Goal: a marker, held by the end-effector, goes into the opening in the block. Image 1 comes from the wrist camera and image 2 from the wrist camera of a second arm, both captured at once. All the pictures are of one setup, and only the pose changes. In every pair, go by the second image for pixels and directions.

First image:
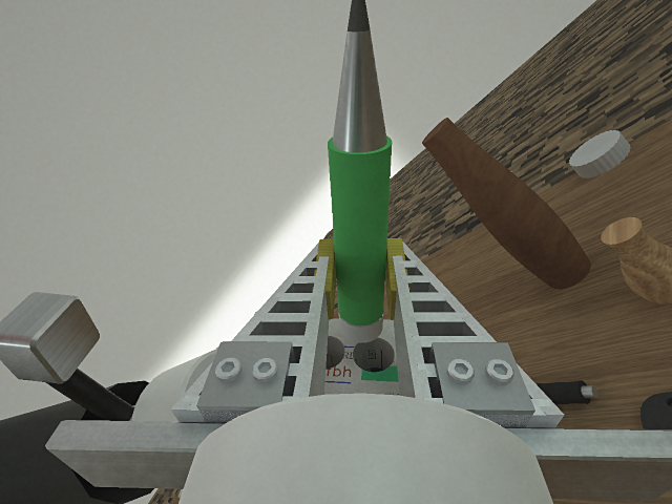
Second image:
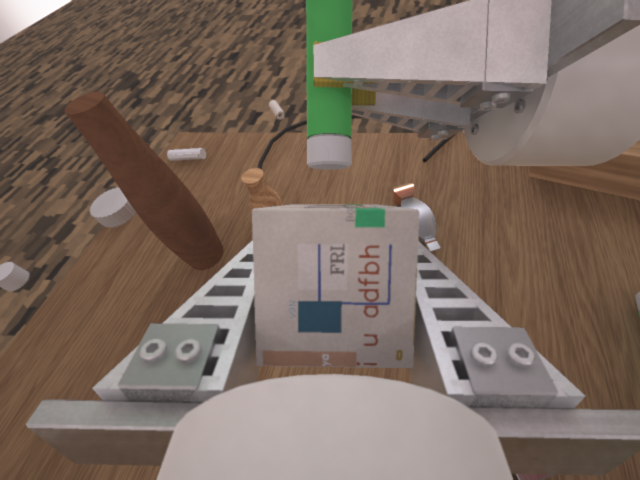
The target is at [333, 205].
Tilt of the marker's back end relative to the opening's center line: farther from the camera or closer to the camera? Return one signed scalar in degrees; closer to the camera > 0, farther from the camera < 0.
-2

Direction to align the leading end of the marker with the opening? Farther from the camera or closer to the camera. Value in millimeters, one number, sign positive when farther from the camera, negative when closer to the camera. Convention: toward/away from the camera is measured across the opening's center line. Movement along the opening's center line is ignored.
5.0

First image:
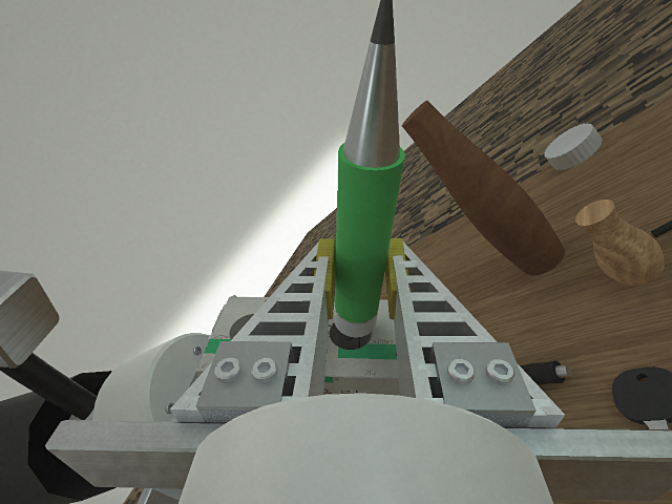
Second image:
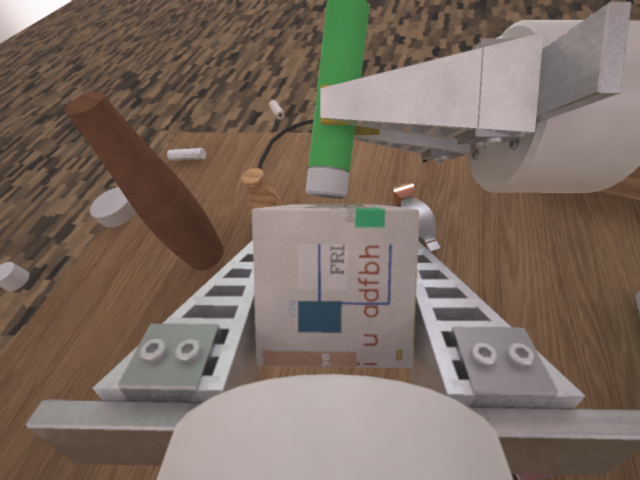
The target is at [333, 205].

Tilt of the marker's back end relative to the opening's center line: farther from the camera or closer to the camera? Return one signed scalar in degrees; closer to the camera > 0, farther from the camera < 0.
-4

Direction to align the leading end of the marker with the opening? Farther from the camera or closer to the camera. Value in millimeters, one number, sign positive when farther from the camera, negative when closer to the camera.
-1.9

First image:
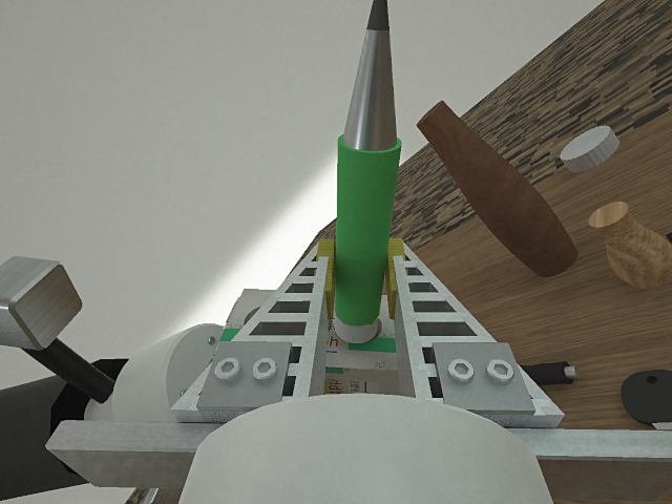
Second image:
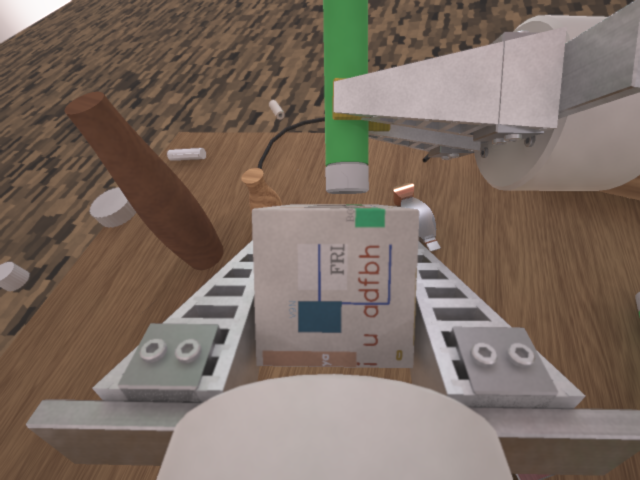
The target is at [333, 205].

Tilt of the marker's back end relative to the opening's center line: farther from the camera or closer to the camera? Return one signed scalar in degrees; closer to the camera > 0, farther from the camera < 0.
-4

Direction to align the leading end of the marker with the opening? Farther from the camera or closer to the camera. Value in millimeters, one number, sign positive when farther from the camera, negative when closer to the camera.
1.8

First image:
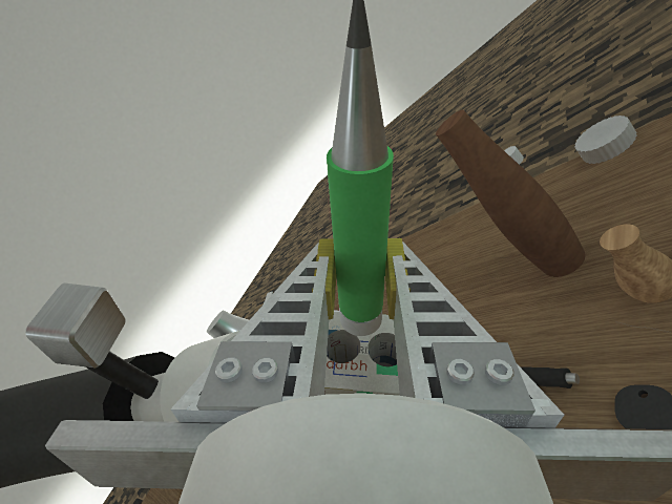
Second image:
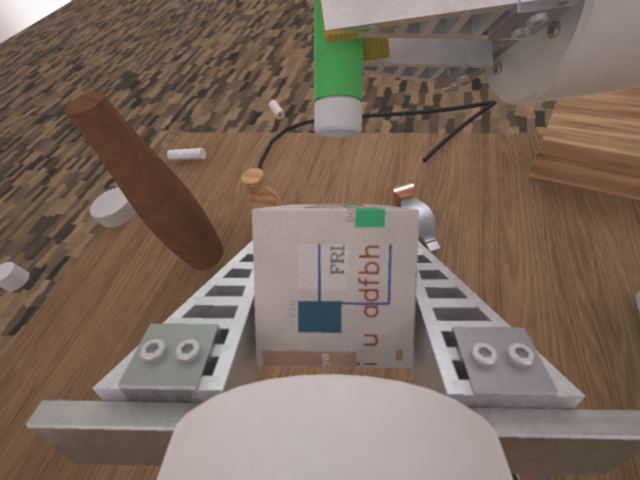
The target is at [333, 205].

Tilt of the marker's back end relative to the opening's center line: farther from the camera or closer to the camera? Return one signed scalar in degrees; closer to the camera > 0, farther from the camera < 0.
0

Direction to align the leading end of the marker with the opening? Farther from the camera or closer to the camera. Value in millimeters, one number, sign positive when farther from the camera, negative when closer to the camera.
12.5

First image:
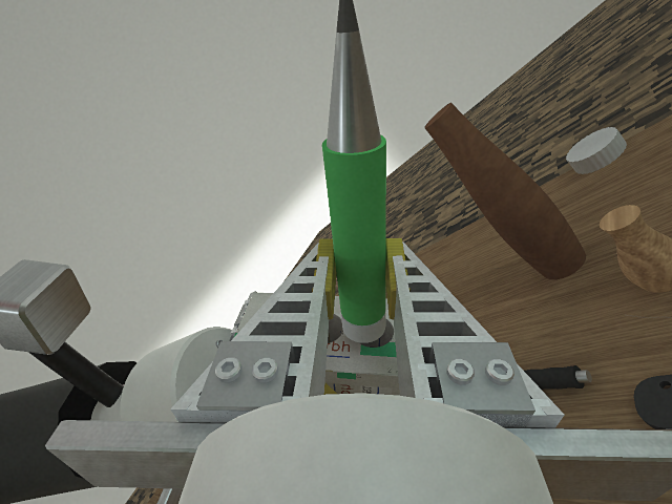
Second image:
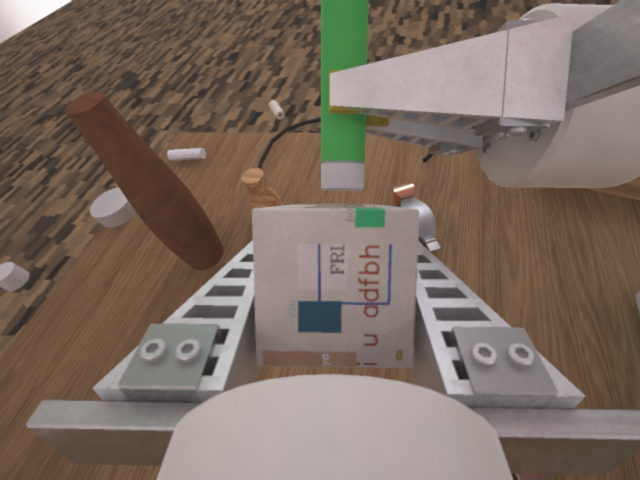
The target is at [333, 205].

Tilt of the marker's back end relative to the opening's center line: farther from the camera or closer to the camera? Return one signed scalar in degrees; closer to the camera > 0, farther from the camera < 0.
2

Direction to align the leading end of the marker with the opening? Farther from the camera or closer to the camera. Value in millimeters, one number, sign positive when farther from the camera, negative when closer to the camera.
3.6
